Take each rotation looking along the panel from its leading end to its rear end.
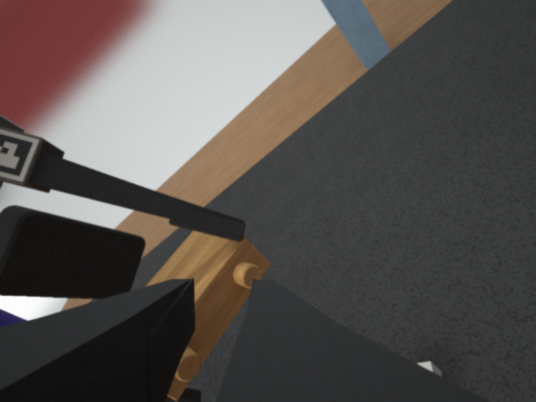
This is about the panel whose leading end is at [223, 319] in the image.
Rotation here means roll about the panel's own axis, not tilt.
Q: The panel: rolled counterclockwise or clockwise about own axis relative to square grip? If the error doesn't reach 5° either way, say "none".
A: Clockwise

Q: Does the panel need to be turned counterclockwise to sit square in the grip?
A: Yes
